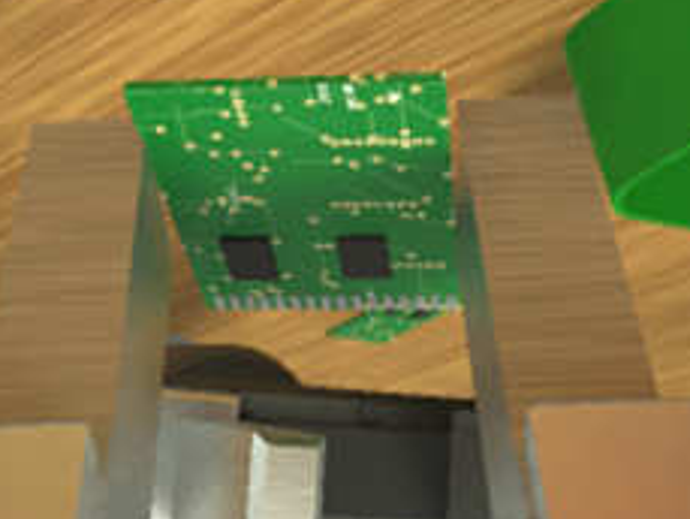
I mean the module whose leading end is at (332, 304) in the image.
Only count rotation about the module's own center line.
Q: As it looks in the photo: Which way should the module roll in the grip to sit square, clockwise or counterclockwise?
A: Counterclockwise
